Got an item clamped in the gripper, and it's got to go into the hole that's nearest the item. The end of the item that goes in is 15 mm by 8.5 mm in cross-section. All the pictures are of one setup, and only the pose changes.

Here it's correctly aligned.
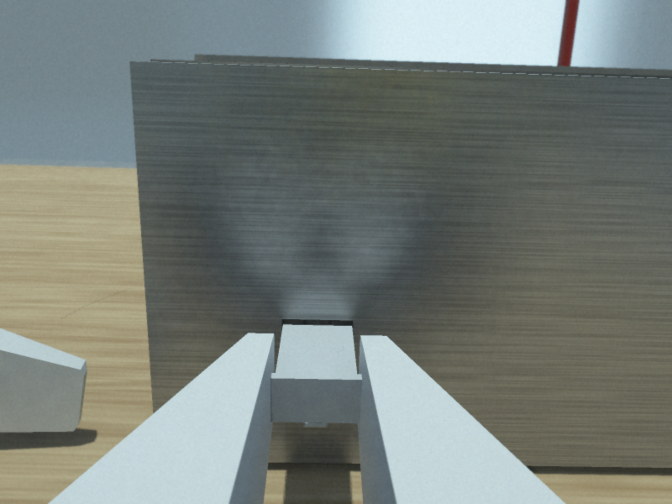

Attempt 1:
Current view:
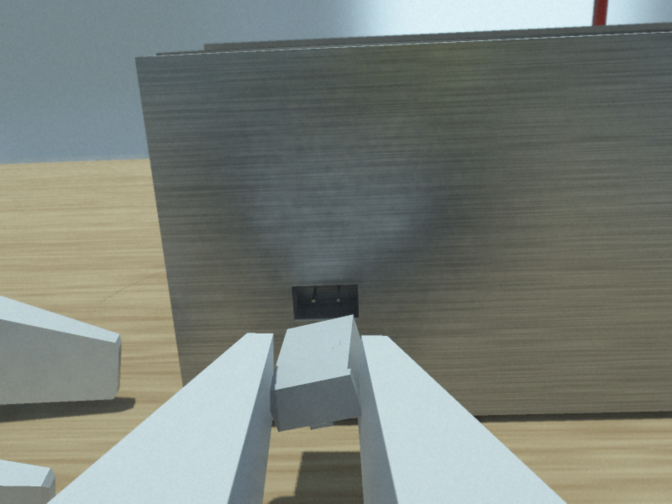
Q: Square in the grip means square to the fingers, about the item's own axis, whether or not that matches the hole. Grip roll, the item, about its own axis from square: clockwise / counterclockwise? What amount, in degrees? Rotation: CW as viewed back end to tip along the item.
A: Counterclockwise, 18 degrees
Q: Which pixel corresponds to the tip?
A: [325, 338]
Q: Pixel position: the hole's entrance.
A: [325, 303]
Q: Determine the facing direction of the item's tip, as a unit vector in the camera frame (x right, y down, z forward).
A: [0.08, -0.36, 0.93]
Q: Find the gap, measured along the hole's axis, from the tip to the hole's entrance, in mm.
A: 13.9 mm

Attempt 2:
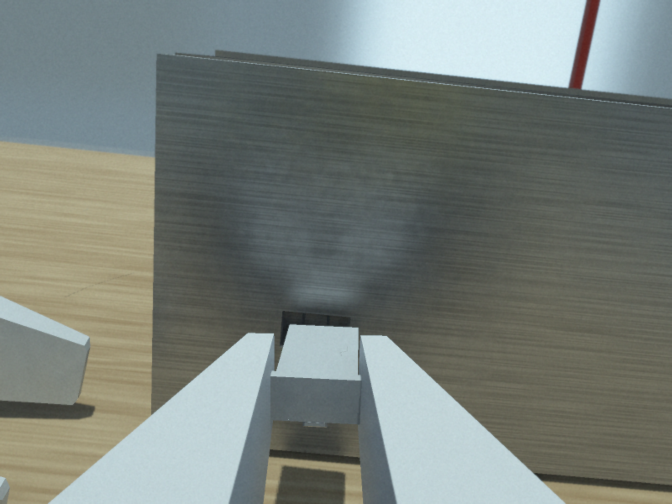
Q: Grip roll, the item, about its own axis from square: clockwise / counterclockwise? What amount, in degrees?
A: 0 degrees
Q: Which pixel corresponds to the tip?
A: [323, 343]
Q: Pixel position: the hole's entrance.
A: [314, 332]
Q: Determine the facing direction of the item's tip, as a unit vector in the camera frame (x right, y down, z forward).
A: [0.04, -0.28, 0.96]
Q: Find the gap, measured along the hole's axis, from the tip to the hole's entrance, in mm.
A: 7.1 mm

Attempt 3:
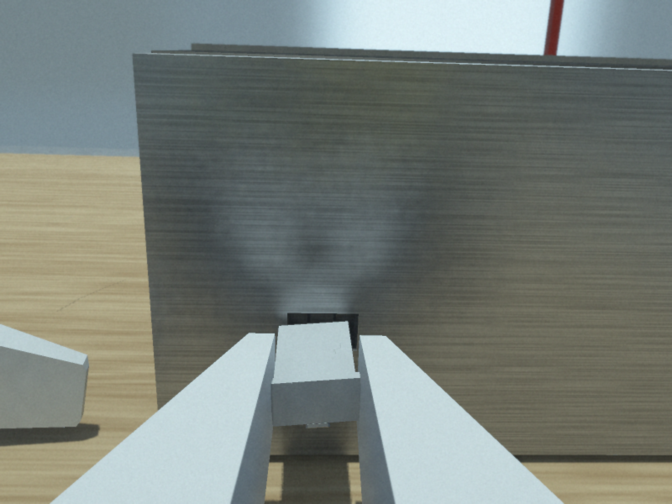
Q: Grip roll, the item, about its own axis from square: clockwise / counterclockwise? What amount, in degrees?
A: Counterclockwise, 5 degrees
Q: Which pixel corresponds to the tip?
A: [314, 340]
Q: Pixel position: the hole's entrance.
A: [322, 332]
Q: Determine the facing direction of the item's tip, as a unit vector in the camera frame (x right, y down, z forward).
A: [-0.04, -0.33, 0.94]
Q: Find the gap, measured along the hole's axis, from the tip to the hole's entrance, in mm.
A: 2.1 mm

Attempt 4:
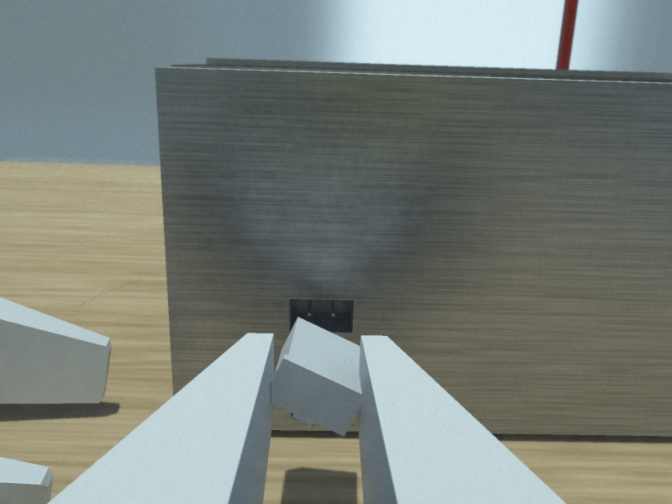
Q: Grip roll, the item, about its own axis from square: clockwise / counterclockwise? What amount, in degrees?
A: Clockwise, 24 degrees
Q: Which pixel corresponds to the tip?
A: [320, 347]
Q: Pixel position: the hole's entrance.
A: [321, 317]
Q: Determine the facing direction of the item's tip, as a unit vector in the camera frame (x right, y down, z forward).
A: [0.02, -0.22, 0.97]
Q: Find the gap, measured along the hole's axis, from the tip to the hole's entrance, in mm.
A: 16.9 mm

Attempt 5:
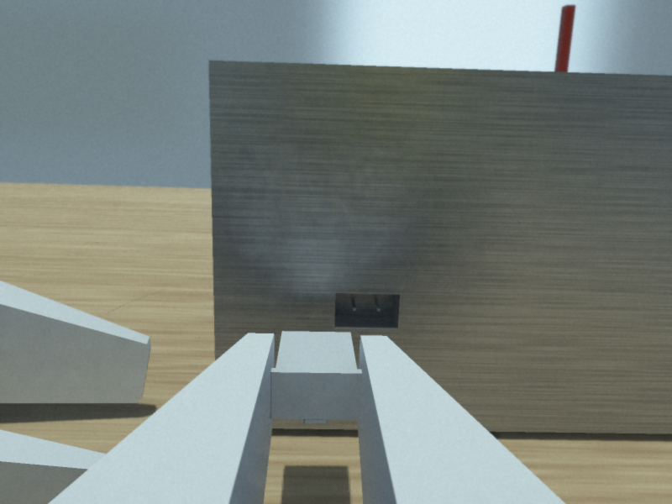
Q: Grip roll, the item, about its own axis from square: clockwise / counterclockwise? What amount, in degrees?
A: 0 degrees
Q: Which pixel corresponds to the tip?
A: [316, 349]
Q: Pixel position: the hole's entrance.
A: [367, 311]
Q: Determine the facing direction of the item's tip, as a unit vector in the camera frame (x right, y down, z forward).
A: [-0.03, -0.19, 0.98]
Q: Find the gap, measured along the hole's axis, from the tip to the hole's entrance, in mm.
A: 16.3 mm

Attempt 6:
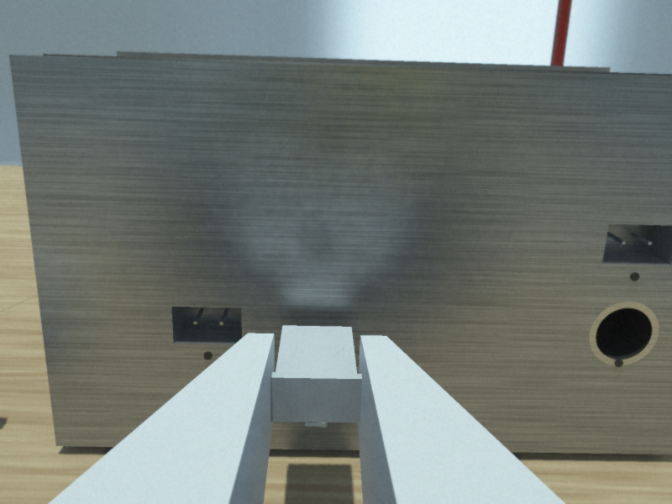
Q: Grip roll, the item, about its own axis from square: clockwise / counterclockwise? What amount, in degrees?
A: 0 degrees
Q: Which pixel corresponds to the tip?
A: [316, 343]
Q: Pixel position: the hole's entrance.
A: [207, 325]
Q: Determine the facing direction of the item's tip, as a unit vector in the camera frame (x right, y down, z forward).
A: [-0.02, -0.28, 0.96]
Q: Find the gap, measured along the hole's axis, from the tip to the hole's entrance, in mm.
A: 6.5 mm
